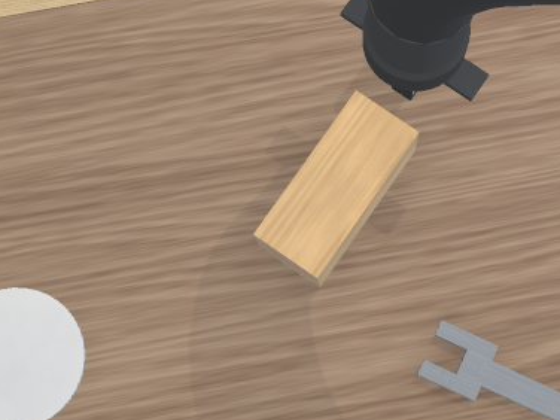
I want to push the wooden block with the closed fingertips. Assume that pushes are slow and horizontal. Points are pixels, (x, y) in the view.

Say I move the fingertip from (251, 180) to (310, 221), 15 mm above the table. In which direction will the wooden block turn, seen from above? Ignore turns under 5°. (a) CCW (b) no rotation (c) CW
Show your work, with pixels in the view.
In the view, it goes mostly right.
The center of mass is at (337, 191).
The push's line passes below the center of mass.
Pushing right, below the center of mass, turns it counterclockwise.
Answer: a
